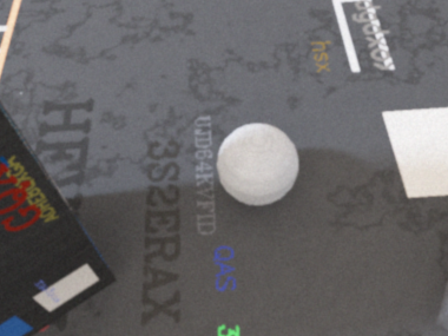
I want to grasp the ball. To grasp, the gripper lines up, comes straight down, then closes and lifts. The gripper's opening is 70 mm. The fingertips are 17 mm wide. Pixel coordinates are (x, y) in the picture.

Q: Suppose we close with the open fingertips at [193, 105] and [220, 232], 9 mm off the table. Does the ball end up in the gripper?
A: No
